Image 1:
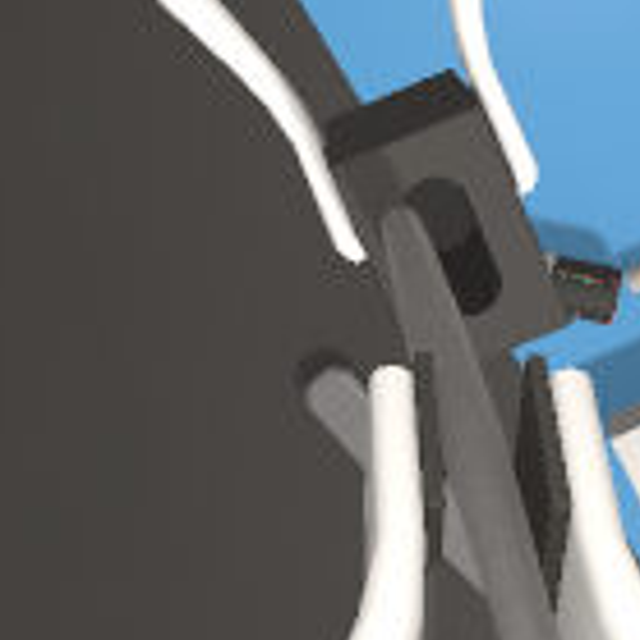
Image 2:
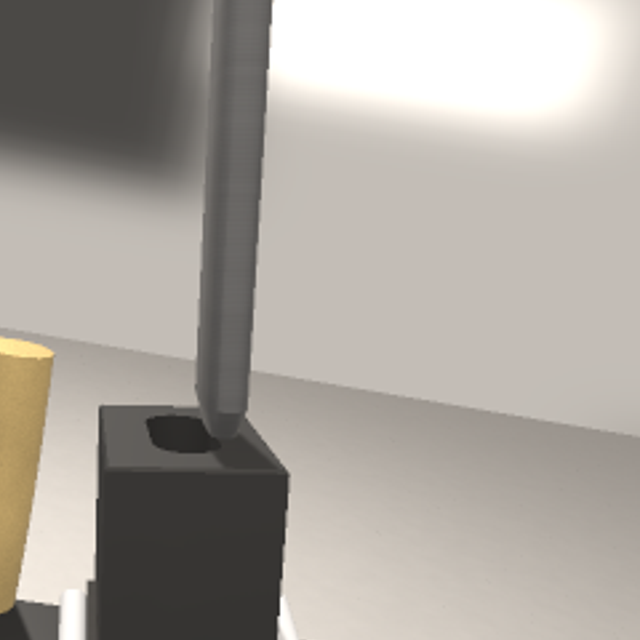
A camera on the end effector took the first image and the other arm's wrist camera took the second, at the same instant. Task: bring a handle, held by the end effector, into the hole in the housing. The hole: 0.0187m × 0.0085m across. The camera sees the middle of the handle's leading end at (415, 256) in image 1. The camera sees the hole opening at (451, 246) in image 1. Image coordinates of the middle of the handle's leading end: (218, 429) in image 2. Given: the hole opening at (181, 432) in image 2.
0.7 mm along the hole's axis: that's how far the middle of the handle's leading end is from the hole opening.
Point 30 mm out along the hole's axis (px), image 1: (478, 313)
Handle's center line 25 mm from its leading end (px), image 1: (432, 312)
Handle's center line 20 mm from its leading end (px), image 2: (226, 270)
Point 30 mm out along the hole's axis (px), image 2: (192, 192)
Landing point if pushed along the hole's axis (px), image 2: (218, 435)
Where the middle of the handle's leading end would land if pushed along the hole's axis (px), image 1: (415, 255)
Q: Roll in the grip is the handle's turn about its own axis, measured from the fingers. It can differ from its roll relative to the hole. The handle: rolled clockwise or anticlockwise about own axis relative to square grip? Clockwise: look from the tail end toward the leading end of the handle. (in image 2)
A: Anticlockwise
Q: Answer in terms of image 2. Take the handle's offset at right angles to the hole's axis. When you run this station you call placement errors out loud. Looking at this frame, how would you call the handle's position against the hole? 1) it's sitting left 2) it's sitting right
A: 2
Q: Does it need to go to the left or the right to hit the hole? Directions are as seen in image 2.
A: left
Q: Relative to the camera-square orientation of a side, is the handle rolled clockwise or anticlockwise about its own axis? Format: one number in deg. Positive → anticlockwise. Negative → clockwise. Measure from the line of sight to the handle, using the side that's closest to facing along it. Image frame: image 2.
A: 9.7
